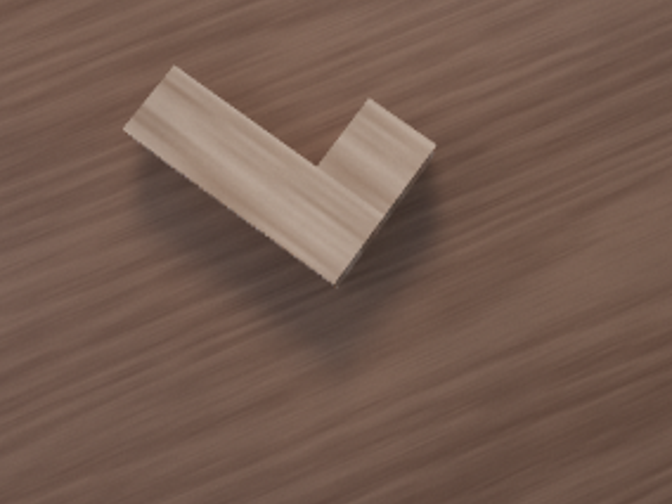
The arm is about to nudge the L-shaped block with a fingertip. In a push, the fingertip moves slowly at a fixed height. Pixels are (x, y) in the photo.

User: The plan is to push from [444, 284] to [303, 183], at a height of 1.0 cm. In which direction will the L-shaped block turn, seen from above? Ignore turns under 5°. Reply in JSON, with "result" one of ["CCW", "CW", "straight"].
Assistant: {"result": "straight"}
